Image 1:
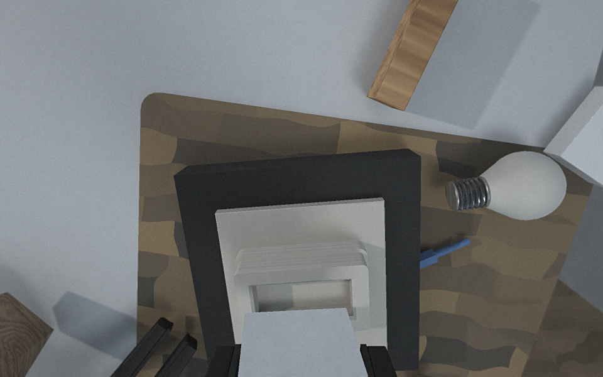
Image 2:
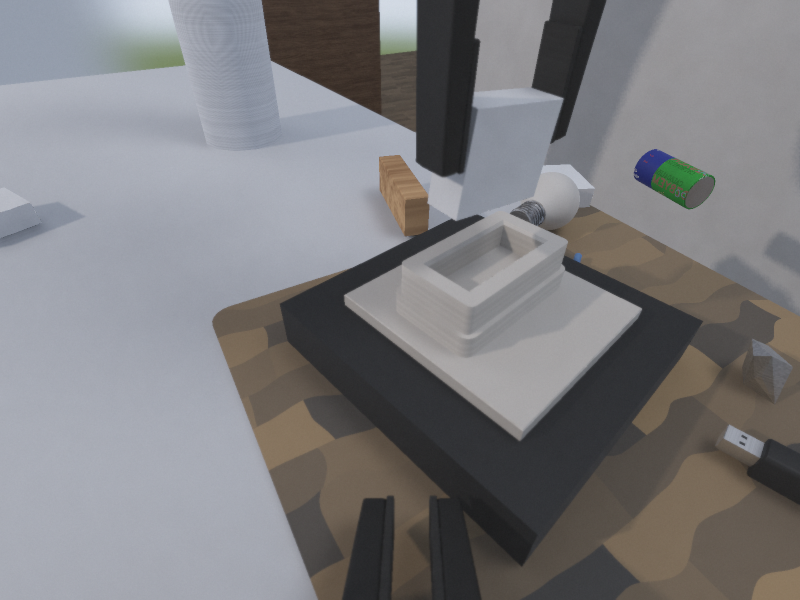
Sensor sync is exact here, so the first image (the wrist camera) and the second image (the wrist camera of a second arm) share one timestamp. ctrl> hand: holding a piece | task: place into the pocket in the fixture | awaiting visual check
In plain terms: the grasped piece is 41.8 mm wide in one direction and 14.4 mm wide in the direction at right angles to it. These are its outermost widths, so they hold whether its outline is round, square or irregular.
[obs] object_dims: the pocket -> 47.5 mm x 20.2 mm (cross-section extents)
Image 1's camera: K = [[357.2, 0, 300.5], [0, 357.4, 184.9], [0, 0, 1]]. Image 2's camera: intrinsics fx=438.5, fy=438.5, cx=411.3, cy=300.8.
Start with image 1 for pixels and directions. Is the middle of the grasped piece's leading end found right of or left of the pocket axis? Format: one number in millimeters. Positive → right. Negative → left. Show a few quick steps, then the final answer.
Leading end at (296, 324), pocket at (303, 302)
Gap along the axis ≈ 21.5 mm
Pushed straight in, it lands at (297, 295)
Its miss has a component of 6.3 px left
Scale that way ≈ 2.09 px/mm
Offset = 6.3 / 2.09 = 3.0 mm
Answer: -3.0
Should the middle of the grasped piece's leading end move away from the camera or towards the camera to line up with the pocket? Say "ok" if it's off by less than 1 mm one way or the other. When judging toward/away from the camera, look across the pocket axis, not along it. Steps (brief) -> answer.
Image 1: leading end at (296, 324), pocket at (303, 302)
Image 2: leading end at (482, 200), pocket at (488, 251)
Let g be the gap along the axis, d the offset away from image 1's camera, and s the offset to the right in image 1
s ≈ -3.0 mm
In image 1 it looks 8.7 mm out along the axis: 0.56 g + 0.83 d + 0.01 s = 8.7
In image 2 it looks 18.2 mm out along the axis: 0.84 g - 0.34 d + 0.42 s = 18.2
Solving: g = 21.5 mm, d = -4.0 mm
Answer: Away
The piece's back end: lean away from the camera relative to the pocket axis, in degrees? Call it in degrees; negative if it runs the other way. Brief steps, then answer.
If it were straight, the piece would be seen about 37° from end-on
It's seen about 39° from end-on
Its back end leans 39 - 37 = 2° away from the camera, so its leading end points towards the camera
Answer: 2
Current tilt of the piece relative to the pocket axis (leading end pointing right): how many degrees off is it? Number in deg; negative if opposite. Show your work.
Leading end at (296, 324)
20 mm back along its center line: (299, 361)
If it were straight, that would be at (294, 360)
The difference has a component of 4.9 px right
At about 2.74 px/mm, that's 4.9 / 2.74 = 1.8 mm
Its back end leans asin(1.8 / 20) = 5° that way, so its leading end points left
Answer: -5
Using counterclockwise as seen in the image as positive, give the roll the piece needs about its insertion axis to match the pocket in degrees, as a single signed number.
5
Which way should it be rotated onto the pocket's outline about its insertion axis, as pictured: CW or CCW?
CCW
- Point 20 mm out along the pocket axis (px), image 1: (303, 330)
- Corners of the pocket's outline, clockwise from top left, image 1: (251, 287), (351, 280), (353, 317), (256, 324)
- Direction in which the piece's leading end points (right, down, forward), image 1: [-0.08, -0.30, 0.95]
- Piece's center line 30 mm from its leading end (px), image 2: (502, 114)
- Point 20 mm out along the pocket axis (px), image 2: (496, 205)
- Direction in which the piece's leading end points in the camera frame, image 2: [-0.11, 0.78, 0.61]
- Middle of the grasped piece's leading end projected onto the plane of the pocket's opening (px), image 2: (475, 249)
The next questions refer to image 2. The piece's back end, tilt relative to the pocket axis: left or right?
Right
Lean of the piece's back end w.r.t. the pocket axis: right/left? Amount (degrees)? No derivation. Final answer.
Right, 5 degrees
